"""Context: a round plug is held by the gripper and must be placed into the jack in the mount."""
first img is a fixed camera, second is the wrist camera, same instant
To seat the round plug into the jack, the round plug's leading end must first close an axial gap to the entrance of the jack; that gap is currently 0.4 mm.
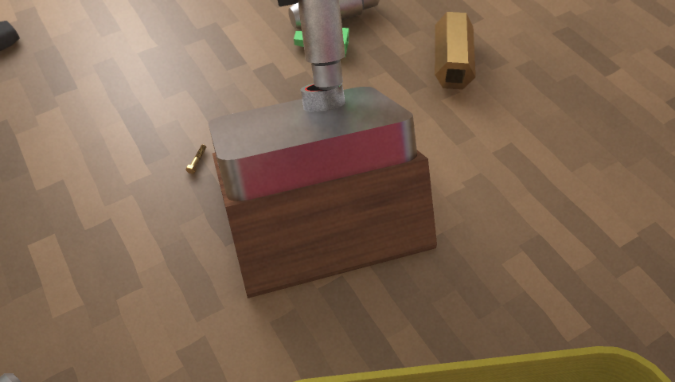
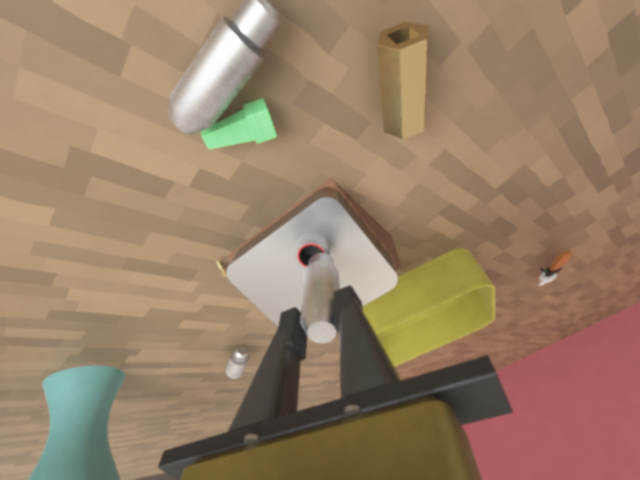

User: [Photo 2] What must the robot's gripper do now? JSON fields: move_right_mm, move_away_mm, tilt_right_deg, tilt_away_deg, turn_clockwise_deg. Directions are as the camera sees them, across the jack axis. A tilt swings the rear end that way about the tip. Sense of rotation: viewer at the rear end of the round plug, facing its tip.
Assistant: {"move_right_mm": -5.8, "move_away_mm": -2.3, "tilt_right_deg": -3, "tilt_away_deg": -1, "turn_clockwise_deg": 0}
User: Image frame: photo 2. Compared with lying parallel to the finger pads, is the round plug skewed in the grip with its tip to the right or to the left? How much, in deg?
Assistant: left, 3 degrees
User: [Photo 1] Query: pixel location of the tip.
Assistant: x=329, y=86
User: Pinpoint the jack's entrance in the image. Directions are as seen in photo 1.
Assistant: x=321, y=86
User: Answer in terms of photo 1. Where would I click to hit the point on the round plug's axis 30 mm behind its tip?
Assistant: x=321, y=22
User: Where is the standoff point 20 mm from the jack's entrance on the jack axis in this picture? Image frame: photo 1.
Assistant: x=314, y=44
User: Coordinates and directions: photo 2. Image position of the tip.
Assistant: x=321, y=261
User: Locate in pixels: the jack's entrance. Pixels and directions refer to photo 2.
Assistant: x=311, y=256
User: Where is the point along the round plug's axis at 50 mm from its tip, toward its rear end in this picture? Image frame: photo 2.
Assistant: x=321, y=322
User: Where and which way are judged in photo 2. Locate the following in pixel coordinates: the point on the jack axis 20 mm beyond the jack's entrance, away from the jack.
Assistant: x=308, y=275
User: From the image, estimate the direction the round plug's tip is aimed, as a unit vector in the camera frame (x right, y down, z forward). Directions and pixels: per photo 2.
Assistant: [0.00, -0.47, 0.88]
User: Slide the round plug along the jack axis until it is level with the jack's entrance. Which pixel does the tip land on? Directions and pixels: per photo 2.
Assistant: x=321, y=261
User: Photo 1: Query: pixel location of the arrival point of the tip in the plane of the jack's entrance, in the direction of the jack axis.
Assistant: x=329, y=87
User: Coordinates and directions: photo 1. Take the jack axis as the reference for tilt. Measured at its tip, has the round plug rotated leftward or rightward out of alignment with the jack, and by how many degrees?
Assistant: Leftward, 2°
